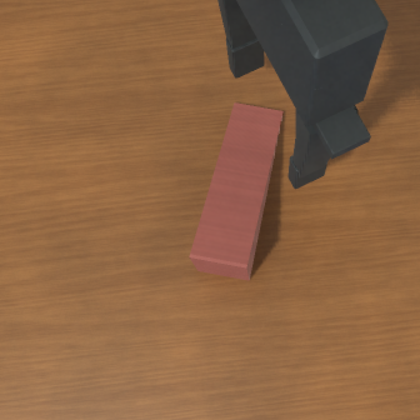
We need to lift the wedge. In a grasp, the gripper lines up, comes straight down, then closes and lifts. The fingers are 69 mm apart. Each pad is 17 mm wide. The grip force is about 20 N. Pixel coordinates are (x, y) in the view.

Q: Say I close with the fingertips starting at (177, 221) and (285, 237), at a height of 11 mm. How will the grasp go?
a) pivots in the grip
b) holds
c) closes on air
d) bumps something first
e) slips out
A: b
